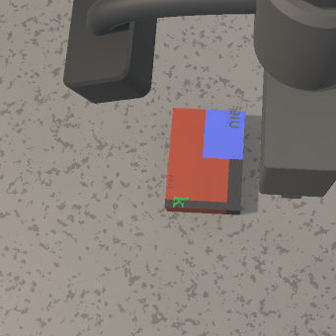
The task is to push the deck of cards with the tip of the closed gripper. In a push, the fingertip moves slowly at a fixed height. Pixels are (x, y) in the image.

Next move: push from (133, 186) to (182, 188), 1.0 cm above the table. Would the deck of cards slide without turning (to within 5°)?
No.
